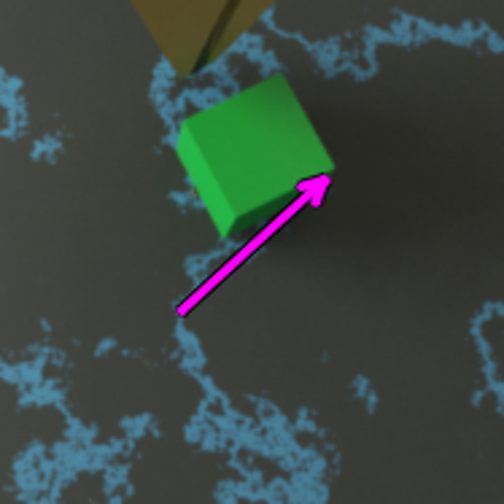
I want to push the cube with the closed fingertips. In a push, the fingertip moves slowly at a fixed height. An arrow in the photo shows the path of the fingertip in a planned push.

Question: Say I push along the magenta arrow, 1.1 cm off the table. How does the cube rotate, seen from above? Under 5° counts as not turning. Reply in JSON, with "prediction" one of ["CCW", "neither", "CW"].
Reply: {"prediction": "CCW"}
